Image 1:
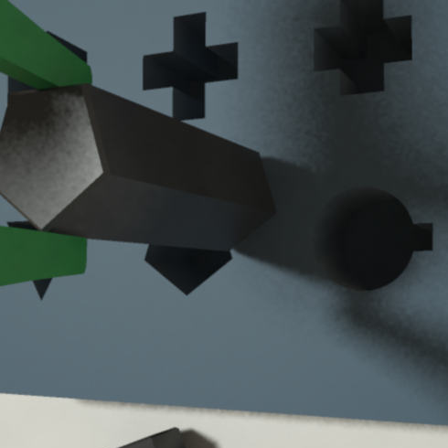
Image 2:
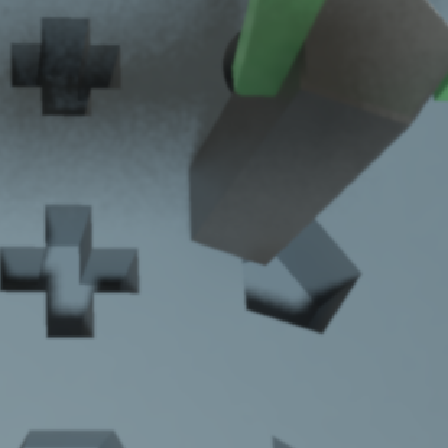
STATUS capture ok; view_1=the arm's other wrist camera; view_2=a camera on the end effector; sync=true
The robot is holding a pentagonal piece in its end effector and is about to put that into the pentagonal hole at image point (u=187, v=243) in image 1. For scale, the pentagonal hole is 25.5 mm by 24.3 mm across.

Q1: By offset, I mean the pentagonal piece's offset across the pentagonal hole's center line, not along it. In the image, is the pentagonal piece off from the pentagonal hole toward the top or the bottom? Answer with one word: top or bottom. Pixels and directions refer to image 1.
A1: top

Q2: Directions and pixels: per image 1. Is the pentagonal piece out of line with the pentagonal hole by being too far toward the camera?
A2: Yes
